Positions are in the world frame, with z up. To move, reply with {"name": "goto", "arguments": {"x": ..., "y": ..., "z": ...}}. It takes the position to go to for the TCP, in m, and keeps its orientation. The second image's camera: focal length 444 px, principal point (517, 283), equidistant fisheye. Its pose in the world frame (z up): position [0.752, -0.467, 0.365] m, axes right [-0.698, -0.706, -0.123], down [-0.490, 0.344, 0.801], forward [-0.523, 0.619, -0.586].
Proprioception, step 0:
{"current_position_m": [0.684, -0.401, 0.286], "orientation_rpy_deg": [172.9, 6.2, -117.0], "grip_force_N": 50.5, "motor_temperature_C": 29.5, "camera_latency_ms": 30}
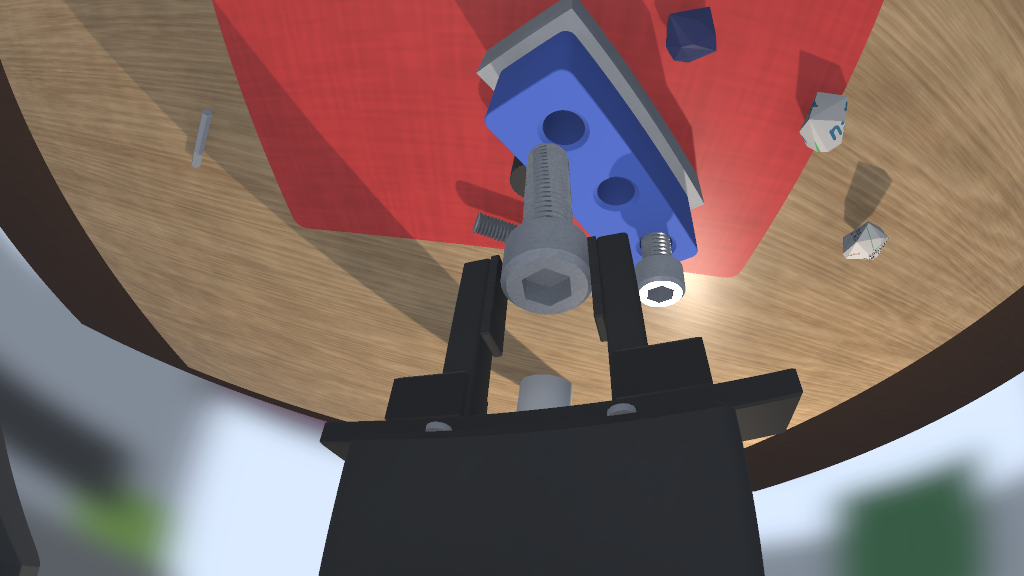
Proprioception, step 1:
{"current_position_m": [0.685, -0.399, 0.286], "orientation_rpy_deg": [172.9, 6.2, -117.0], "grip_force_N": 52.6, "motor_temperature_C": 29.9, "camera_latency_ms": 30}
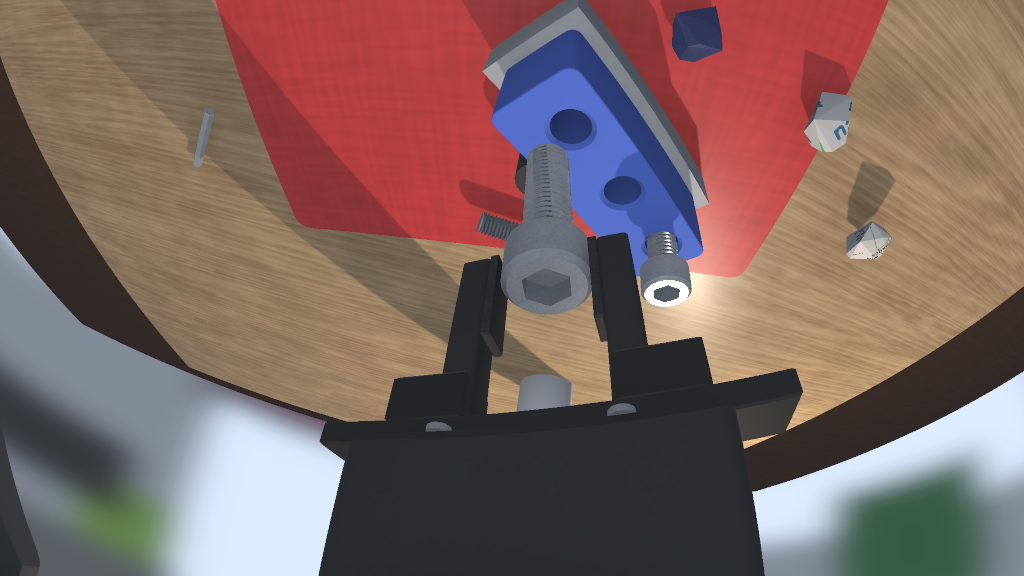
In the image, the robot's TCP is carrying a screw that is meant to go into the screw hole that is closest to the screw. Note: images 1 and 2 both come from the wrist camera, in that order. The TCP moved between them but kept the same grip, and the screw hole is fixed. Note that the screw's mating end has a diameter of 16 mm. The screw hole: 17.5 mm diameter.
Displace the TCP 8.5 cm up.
{"name": "goto", "arguments": {"x": 0.685, "y": -0.399, "z": 0.371}}
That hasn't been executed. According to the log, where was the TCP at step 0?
[0.684, -0.401, 0.286]
